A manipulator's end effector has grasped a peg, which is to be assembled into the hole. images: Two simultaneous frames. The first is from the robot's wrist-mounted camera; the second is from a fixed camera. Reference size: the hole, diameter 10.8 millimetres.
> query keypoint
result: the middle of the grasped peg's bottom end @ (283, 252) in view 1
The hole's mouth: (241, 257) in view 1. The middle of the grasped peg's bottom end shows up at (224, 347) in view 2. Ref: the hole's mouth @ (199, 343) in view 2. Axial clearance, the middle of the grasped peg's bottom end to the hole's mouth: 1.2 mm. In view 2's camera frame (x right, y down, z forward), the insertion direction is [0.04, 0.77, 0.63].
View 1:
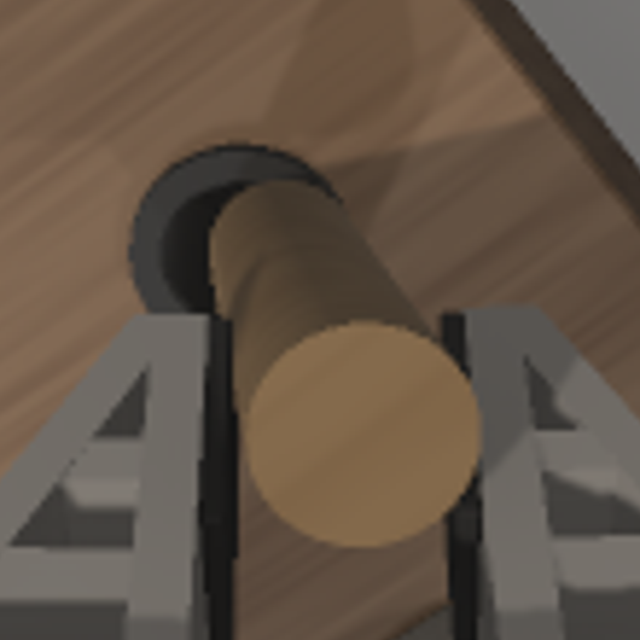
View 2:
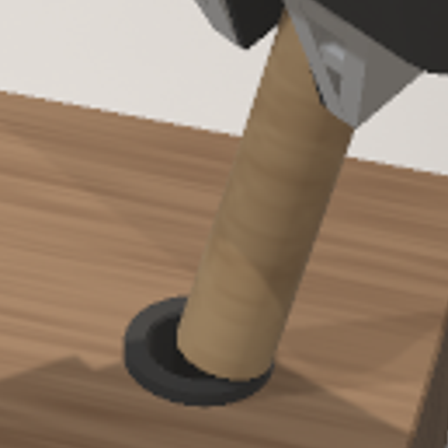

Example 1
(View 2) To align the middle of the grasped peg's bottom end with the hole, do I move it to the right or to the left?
left

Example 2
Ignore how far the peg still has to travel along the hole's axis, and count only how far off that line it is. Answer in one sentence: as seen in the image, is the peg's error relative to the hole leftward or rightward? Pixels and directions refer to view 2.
Its error is rightward.

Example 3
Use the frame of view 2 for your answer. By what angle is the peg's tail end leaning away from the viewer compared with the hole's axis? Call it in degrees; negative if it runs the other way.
4

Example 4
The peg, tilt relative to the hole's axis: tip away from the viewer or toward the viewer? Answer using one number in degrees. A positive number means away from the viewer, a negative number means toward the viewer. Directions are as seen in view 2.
-4

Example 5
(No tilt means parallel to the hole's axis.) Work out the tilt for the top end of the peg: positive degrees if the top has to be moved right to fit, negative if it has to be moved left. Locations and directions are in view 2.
-11°

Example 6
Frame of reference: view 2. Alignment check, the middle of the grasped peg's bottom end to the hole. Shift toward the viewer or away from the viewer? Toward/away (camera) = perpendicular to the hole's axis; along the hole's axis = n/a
away

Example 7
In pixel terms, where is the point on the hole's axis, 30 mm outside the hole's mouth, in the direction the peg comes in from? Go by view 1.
(223, 428)

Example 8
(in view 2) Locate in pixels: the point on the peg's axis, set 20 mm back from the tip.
(276, 195)

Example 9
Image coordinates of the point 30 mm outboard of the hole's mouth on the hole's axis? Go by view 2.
(219, 115)

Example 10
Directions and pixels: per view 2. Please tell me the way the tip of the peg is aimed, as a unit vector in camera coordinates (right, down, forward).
[-0.16, 0.79, 0.60]

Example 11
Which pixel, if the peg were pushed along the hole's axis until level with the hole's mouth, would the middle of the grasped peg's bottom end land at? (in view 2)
(223, 356)

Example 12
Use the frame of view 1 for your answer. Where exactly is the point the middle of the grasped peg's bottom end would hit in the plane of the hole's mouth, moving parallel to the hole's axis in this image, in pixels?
(283, 246)

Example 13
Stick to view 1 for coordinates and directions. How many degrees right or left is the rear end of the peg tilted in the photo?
4° right.

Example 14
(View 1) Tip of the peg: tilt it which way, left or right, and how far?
4° to the right
